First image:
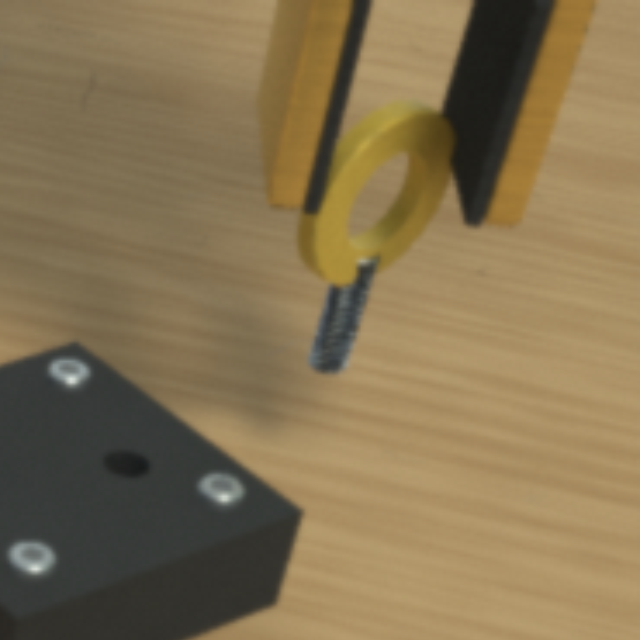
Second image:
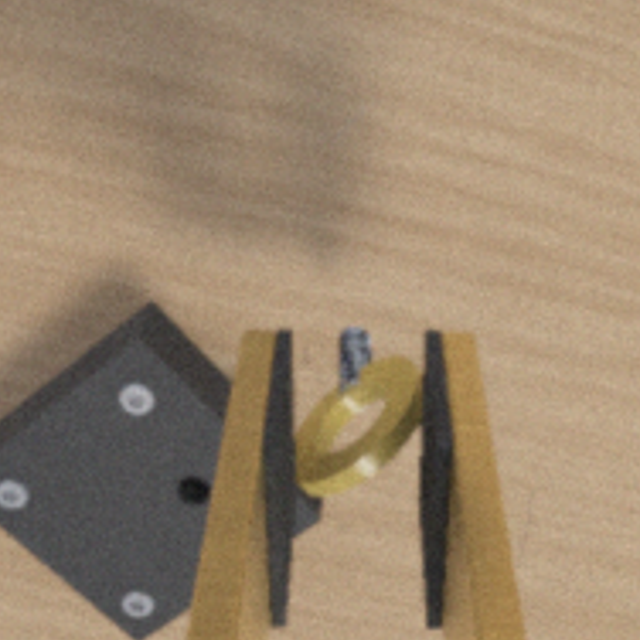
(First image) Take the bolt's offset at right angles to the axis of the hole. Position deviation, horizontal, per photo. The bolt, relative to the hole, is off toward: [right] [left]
Right
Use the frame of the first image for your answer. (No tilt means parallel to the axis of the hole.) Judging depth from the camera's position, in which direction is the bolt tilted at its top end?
Toward the camera's position
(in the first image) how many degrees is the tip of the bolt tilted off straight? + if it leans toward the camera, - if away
-2.3°
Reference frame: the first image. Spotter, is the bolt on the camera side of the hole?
No
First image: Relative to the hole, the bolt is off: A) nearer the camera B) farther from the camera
B
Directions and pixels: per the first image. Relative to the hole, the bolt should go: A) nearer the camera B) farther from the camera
A
